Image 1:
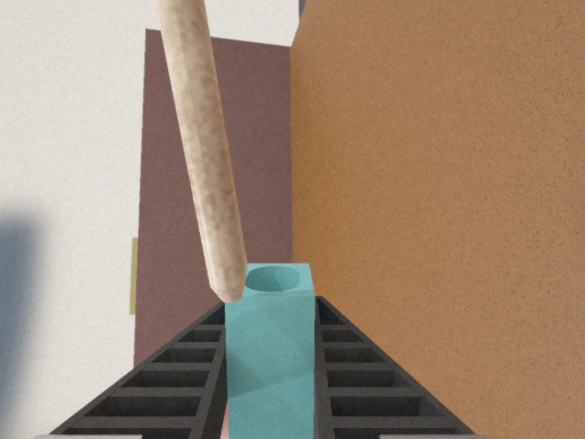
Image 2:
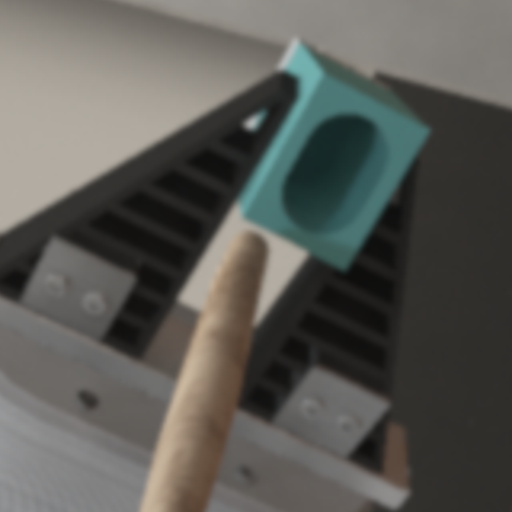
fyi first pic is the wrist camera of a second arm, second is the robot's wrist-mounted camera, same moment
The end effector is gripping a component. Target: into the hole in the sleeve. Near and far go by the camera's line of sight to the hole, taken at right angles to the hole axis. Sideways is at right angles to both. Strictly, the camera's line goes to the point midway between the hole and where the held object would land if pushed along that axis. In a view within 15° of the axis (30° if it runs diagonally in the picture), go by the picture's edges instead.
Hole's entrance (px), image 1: (273,277)
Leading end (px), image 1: (233,293)
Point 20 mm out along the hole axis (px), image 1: (272,201)
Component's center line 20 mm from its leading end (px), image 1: (216,196)
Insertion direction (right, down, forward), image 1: [0.00, 0.99, 0.14]
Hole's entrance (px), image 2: (334,175)
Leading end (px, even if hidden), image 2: (242,260)
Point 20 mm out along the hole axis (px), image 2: (352,207)
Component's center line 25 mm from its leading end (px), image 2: (226,317)
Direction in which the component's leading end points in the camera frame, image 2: [0.16, -0.41, 0.90]
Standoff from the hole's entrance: 2.9 mm
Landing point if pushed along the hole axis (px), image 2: (241,255)
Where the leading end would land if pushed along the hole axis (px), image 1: (233,306)
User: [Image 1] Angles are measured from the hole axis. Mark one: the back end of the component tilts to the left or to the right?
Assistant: left
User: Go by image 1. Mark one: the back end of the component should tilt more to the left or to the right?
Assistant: right
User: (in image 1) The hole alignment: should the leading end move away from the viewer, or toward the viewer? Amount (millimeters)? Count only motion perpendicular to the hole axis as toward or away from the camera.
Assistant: 18.2 mm away
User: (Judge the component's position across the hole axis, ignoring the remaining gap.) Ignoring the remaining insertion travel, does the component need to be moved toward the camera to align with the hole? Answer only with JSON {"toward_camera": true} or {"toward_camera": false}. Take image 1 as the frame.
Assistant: {"toward_camera": false}
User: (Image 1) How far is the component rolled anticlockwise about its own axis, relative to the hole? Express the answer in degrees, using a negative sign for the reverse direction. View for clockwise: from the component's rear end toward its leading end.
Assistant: 4
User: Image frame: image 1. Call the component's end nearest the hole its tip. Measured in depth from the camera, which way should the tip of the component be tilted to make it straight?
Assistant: Toward the camera
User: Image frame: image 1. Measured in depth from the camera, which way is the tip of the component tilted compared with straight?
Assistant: Away from the camera
